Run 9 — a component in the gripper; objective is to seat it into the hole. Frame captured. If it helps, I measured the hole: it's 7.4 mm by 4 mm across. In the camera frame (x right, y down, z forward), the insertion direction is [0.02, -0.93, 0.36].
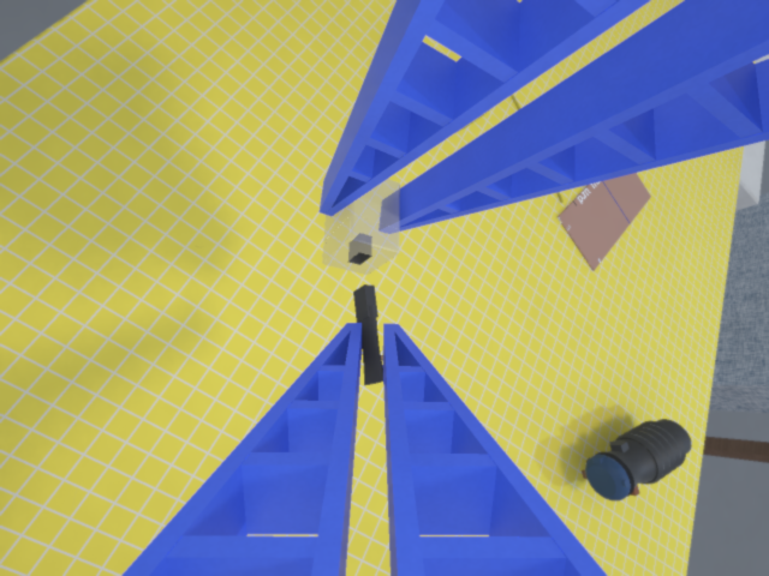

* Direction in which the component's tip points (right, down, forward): [-0.12, -0.95, 0.29]
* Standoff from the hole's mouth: 9.0 mm
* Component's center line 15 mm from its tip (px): (369, 338)
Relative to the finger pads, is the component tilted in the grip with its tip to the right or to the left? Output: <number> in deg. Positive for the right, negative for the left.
-8
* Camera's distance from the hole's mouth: 12.7 cm
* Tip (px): (363, 288)
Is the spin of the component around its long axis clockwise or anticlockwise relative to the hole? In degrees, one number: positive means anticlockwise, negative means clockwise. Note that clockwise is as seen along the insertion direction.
-1
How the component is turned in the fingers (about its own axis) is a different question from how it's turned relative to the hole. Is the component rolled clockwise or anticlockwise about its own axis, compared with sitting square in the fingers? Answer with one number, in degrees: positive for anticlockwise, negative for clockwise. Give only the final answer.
-31
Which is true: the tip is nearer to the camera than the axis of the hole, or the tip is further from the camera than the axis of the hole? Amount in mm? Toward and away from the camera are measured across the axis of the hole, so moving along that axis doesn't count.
0.9 mm further
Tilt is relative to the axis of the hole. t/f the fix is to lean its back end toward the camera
true
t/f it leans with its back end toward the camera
false
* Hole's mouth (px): (359, 258)
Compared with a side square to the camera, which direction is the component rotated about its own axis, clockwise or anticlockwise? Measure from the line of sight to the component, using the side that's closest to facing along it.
Clockwise
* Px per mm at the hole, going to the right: 3.4
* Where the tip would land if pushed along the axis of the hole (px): (364, 260)
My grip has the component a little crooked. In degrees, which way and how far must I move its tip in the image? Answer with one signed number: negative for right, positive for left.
-8°
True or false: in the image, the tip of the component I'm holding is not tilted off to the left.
False
